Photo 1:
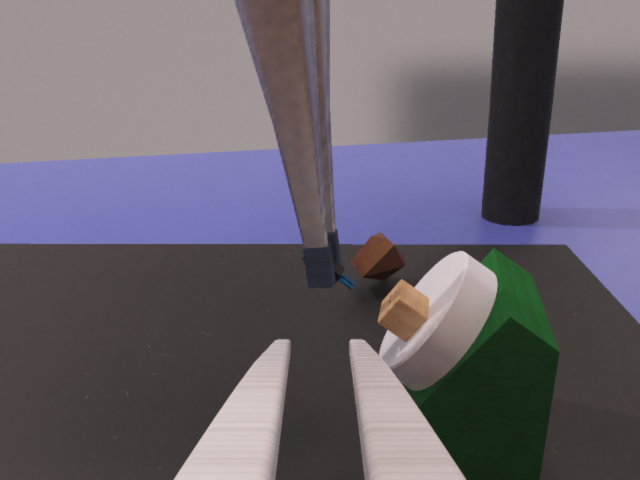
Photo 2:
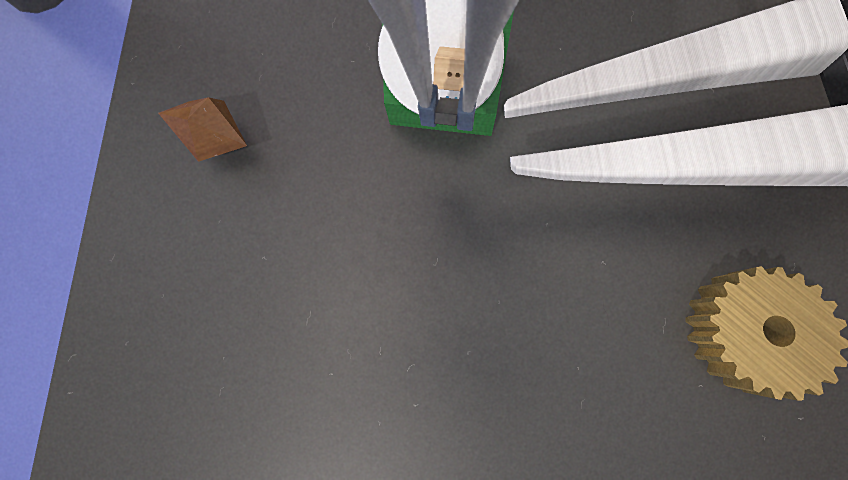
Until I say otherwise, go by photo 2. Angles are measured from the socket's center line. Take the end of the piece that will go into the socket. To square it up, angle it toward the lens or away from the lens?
Toward the lens
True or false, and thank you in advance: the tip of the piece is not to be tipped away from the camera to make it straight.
True
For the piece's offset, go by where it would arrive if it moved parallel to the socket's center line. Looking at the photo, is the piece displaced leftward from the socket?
No
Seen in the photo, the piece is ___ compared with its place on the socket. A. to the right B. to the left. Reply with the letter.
A
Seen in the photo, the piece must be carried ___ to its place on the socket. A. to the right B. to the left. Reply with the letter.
B
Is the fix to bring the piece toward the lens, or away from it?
Toward the lens, 4 mm.
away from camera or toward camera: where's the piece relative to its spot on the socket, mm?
away from camera, 4 mm
